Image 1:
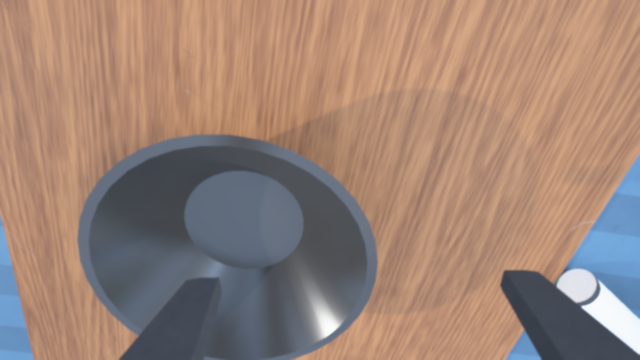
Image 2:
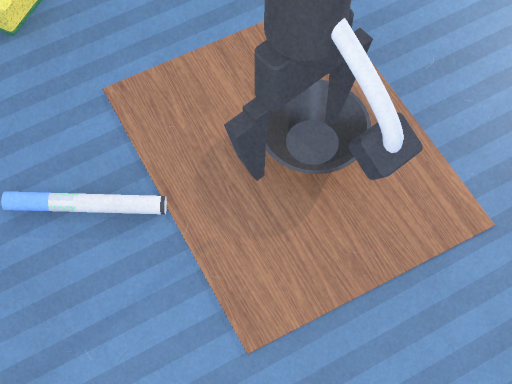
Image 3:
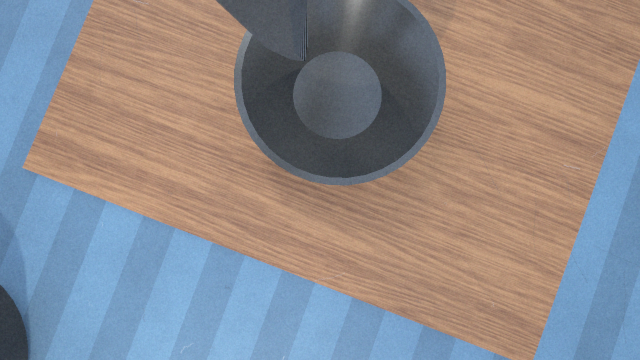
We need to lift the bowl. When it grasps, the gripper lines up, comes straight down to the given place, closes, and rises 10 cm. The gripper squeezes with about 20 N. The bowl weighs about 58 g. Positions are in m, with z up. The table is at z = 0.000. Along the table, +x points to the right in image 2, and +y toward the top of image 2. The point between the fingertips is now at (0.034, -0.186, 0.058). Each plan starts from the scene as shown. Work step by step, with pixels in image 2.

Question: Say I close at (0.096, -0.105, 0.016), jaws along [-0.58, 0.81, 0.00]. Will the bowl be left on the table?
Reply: Open fingertips: (333, 72) and (383, 125)
Their height above the table: 0.016 m
Way in: clear.
Between the pads: nothing. They close 0.005 m to the side of it.
Answer: Yes.

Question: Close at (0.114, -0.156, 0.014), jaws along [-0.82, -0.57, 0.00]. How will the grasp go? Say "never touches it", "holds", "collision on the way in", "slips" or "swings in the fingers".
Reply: Open fingertips: (349, 166) and (413, 126)
Their height above the table: 0.014 m
Way in: a finger hits the bowl at (349, 161).
Answer: collision on the way in

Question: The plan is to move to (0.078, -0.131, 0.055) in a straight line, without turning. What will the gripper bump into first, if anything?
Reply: Path of the gripper's tip: (295, 149) to (344, 97)
Height above the table: 0.058 m to 0.055 m
Nothing is in the way.
Answer: Nothing
